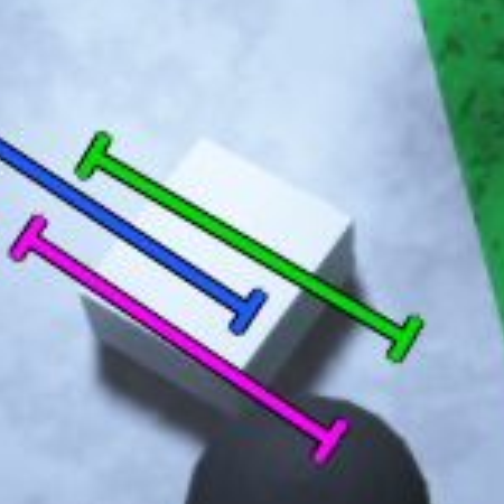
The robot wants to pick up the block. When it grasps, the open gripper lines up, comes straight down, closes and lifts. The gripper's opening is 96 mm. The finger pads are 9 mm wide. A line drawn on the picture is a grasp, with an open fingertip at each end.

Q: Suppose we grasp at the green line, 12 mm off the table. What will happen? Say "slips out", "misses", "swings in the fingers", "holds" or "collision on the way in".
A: holds
